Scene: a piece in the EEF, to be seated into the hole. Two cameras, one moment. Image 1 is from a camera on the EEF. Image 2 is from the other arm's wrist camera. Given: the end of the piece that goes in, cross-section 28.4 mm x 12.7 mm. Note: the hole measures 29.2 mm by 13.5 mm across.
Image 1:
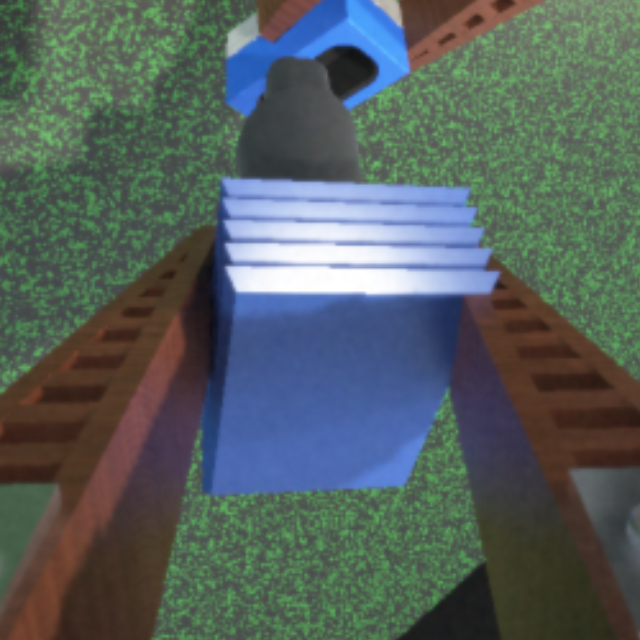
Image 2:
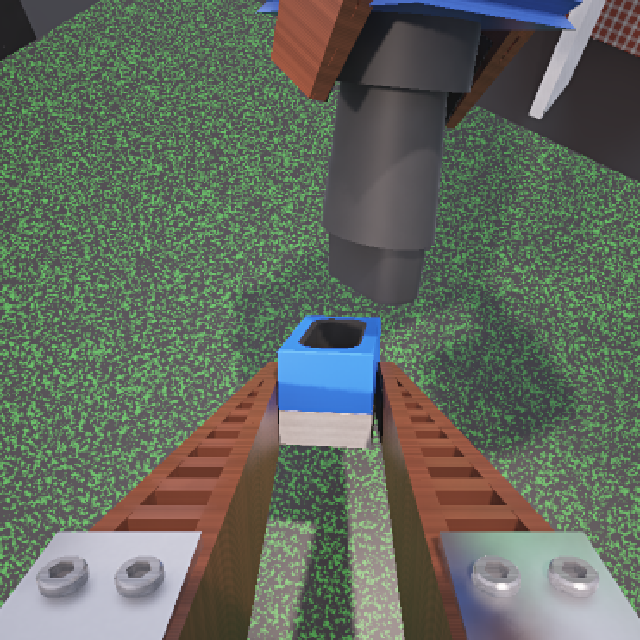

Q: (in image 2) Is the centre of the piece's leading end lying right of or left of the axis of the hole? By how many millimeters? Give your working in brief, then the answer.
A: Tip at (370, 285), hole at (334, 332)
Gap along the axis ≈ 12.5 mm
Pushed straight in, it lands at (369, 333)
Its miss has a component of 34.6 px right
Scale that way ≈ 3.81 px/mm
Offset = 34.6 / 3.81 = 9.1 mm
Answer: right, 9.1 mm
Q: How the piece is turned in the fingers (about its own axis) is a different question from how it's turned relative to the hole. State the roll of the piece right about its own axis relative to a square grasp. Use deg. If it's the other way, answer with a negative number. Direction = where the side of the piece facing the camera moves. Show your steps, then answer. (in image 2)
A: Across its tip, its midline runs from (350, 288) to (389, 282)
Square in the fingers, that would run from (353, 289) to (386, 281)
So it's rolled about 11° left
Answer: -11
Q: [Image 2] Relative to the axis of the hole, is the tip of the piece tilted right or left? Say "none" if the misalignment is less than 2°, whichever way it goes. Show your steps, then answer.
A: Tip at (370, 285)
50 mm back along its center line: (395, 58)
If it were straight, that would be at (375, 62)
The difference has a component of 17.4 px right
At about 4.6 px/mm, that's 17.4 / 4.6 = 3.8 mm
Its rear end leans asin(3.8 / 50) = 4° that way, so its tip points left
Answer: left
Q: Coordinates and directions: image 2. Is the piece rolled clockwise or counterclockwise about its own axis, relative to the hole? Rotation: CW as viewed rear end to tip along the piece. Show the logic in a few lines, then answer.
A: Across its tip, its midline runs from (350, 288) to (389, 282)
Matched to the hole, that would run from (347, 282) to (394, 287)
So it's rolled about 39° counterclockwise
Answer: counterclockwise
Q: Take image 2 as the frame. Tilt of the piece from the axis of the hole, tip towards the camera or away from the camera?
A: away
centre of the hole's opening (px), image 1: (316, 88)
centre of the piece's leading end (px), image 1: (290, 109)
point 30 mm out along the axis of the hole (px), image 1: (323, 190)
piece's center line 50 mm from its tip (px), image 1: (316, 280)
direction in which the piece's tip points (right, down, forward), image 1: [-0.15, -0.71, 0.69]
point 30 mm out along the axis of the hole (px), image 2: (335, 213)
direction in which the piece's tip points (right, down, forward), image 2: [-0.08, 0.87, 0.48]
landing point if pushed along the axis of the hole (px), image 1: (289, 68)
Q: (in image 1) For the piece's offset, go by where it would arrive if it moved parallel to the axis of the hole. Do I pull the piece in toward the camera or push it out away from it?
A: Push it out away from the camera, 6.7 mm.
